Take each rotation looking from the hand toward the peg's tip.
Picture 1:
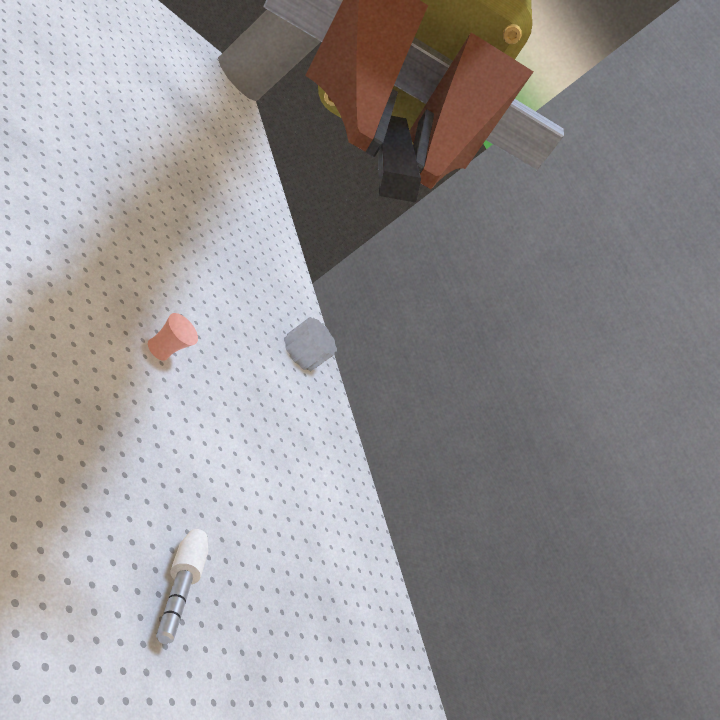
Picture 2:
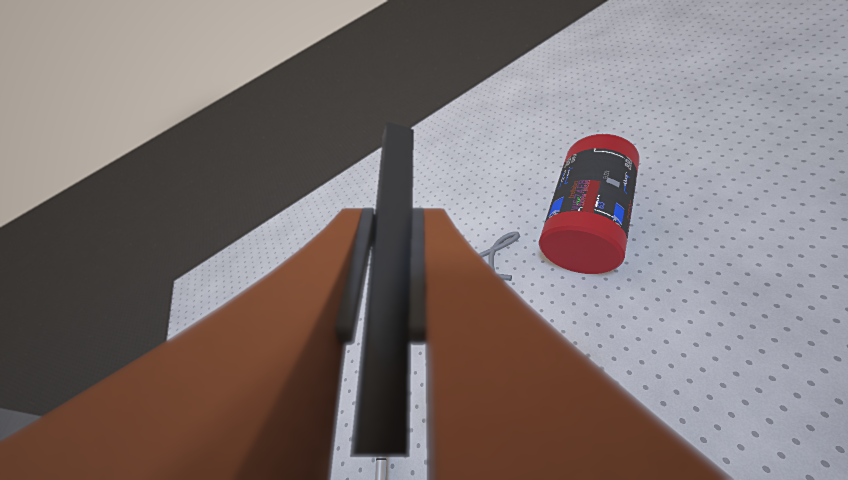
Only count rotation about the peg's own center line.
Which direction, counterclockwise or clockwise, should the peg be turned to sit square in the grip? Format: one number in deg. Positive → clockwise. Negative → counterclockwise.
-19
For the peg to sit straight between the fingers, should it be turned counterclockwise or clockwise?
counterclockwise
